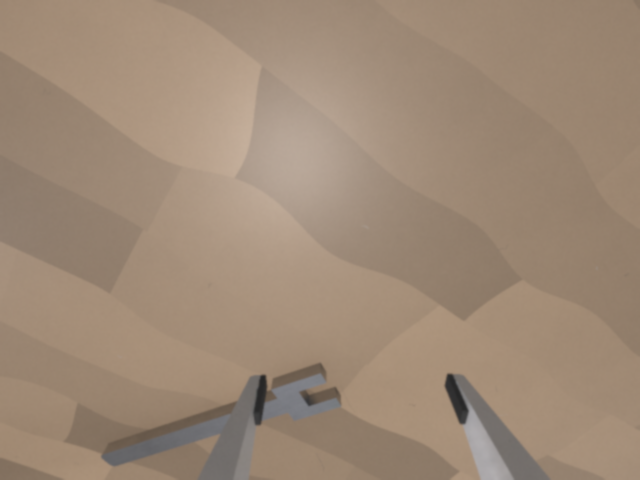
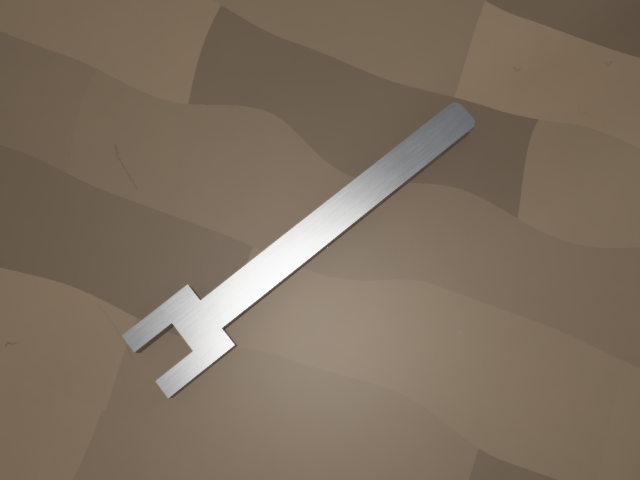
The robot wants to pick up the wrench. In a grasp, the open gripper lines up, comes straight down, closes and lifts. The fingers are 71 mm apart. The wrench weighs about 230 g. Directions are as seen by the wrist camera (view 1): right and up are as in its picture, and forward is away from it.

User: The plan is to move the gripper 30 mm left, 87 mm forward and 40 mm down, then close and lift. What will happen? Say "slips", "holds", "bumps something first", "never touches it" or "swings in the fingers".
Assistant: holds

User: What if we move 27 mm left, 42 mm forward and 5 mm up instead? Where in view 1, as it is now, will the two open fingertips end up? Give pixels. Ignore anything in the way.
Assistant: (227, 337) and (362, 336)
